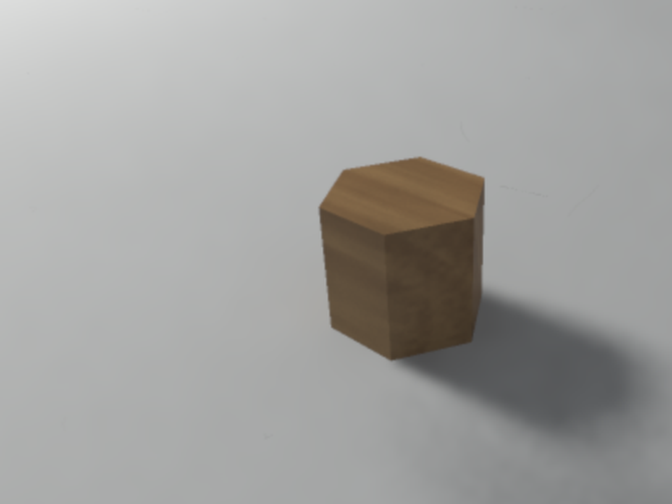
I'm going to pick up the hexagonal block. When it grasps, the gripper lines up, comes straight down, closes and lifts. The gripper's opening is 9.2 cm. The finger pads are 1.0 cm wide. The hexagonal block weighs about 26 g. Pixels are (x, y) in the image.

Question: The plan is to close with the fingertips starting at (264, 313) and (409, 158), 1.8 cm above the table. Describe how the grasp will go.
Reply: A finger catches its edge, and pushes it aside.
